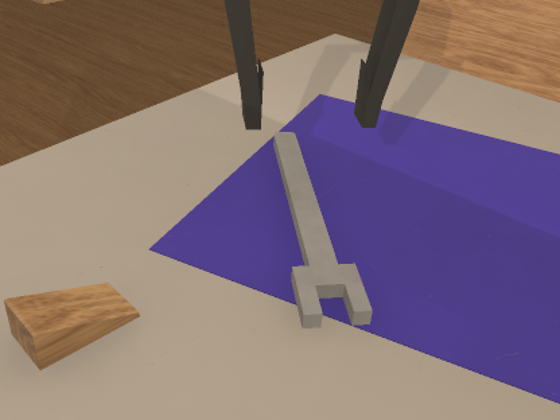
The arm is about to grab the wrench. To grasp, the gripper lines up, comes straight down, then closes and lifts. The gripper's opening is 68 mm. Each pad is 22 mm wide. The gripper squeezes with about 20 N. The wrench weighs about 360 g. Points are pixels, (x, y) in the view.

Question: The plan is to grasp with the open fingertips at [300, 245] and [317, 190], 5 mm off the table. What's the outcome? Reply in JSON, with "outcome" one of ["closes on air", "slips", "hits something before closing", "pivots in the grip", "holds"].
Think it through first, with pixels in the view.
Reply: Way in: a finger hits the wrench at [303, 182].
Answer: {"outcome": "hits something before closing"}
